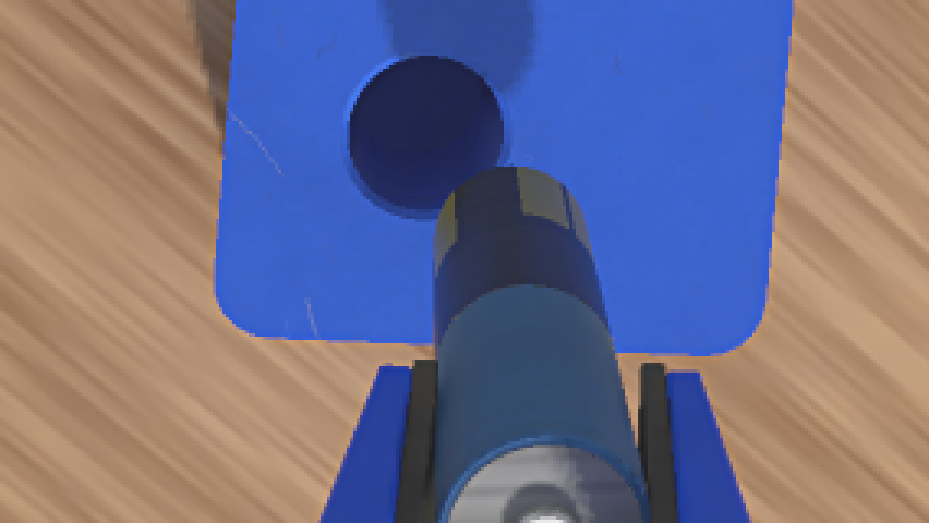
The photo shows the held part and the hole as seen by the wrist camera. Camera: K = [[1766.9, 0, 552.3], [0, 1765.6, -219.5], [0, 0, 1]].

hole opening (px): [426, 135]

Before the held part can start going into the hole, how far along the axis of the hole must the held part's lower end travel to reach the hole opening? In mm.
Unclear from nearly end-on: about 7 to 25 mm. A side view would help.
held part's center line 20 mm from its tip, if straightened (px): [536, 310]
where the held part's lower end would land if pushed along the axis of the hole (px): [499, 205]
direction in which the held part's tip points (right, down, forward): [-0.07, -0.14, 0.99]

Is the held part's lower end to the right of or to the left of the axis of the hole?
right

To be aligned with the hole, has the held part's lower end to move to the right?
no
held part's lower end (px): [510, 238]

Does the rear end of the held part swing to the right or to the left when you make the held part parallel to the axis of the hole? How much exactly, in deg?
5 deg right
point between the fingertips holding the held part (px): [538, 433]

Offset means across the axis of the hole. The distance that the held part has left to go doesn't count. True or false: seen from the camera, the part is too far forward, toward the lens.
False

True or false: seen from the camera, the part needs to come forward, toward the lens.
True

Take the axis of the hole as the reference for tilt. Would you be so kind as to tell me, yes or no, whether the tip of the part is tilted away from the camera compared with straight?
No
